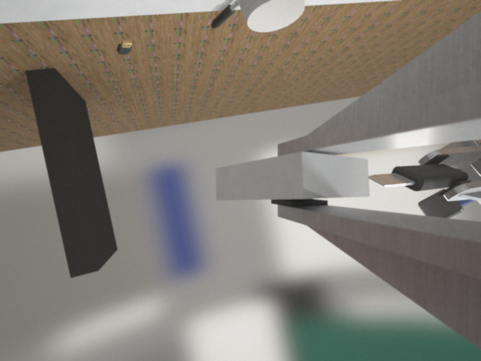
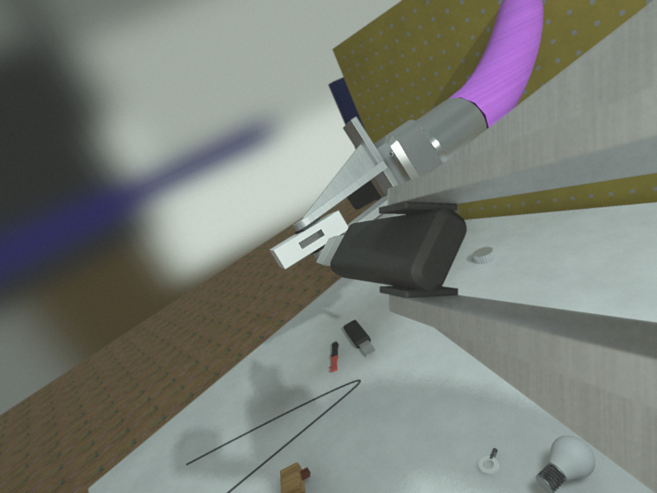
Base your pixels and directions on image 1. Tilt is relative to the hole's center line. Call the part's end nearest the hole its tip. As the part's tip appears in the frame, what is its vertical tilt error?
Tip tilted down

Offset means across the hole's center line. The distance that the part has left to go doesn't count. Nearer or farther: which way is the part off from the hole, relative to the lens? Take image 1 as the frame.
Farther

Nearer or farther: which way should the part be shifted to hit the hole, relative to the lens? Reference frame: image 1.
Nearer

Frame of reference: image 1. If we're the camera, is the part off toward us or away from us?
away from us

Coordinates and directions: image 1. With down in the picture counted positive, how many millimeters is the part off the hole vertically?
-2 mm

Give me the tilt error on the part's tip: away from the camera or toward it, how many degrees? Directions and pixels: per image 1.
Away from the camera, 7°

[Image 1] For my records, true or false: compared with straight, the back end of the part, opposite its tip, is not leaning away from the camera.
True
